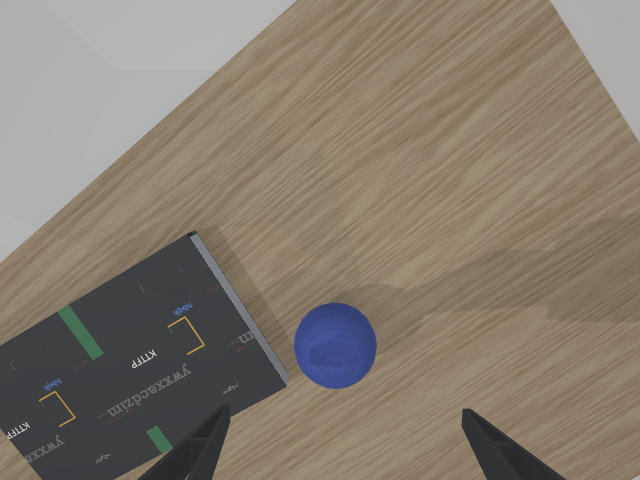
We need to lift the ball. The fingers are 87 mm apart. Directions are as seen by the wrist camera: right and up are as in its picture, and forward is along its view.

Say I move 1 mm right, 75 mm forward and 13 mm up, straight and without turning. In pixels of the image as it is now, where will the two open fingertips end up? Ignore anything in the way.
(263, 329) and (412, 331)

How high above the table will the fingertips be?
-6 mm

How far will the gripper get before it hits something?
About 58 mm

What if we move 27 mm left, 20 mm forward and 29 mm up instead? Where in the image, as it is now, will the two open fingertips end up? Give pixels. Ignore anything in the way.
(179, 324) and (381, 327)

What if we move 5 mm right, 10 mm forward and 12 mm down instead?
(247, 430) and (463, 433)
